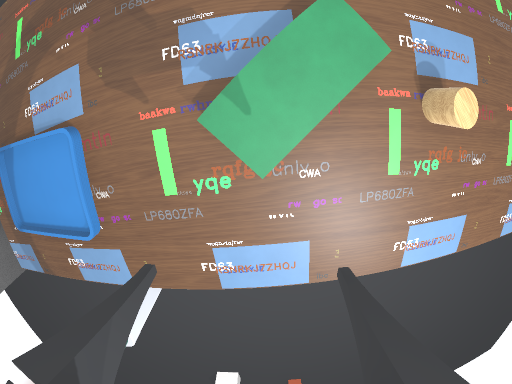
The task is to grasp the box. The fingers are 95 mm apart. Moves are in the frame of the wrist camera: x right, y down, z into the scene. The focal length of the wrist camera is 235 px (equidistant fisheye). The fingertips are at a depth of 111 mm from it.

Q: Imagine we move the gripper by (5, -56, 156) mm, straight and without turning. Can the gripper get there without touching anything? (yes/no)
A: yes

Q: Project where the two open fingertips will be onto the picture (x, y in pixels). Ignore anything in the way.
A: (214, 178) and (296, 178)

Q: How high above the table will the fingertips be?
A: 21 mm
